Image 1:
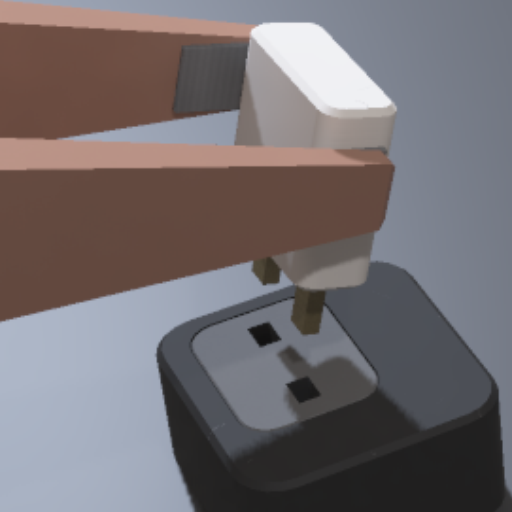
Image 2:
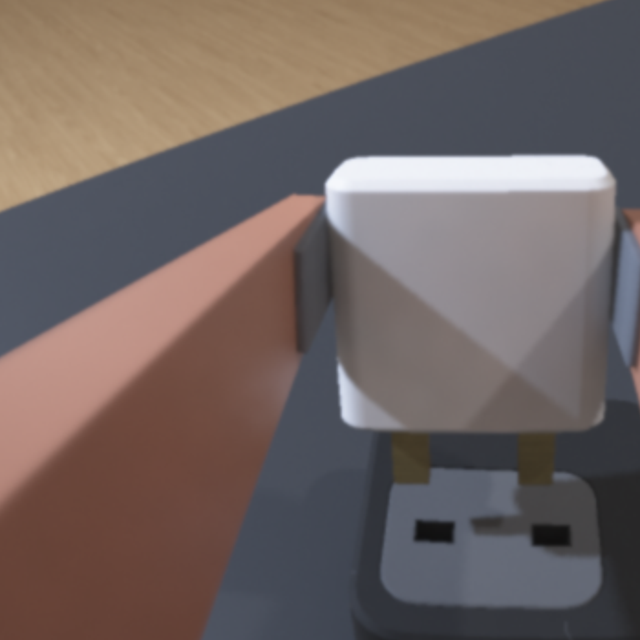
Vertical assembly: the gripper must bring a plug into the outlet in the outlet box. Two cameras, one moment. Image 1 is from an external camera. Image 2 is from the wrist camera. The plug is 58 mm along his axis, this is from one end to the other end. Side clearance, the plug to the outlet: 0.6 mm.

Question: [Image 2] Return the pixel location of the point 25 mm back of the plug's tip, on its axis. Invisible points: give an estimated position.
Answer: (472, 360)

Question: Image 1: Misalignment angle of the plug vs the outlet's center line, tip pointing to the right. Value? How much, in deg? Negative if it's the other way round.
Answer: -15

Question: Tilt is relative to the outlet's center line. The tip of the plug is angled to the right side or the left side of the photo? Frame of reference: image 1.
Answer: It is angled to the left side.

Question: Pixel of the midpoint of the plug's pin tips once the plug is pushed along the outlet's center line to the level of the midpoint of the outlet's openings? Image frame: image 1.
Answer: (290, 346)

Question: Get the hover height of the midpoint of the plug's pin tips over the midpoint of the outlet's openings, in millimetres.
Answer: 12.3

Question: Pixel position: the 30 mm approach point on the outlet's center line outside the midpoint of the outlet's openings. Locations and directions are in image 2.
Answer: (503, 432)

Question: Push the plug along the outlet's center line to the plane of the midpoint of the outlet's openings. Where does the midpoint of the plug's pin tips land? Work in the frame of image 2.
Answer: (471, 519)

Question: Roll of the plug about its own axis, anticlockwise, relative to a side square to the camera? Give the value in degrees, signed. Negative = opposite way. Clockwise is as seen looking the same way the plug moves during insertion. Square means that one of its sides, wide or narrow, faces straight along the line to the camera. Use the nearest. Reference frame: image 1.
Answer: 28

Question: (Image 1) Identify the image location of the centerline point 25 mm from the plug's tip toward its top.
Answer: (300, 203)

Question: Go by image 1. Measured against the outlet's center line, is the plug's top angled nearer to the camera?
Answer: No

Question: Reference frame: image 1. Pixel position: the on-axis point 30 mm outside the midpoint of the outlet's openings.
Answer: (268, 255)

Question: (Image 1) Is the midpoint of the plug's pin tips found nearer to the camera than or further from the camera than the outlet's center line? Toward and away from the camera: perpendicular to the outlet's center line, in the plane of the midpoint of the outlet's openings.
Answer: Further

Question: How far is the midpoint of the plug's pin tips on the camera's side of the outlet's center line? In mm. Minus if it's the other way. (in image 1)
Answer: -5.1

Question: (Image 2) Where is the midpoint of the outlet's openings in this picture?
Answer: (493, 534)

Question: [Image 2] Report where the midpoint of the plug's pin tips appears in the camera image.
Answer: (473, 480)

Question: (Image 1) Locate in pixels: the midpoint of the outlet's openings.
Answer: (283, 361)

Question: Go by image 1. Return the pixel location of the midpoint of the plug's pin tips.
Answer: (284, 303)
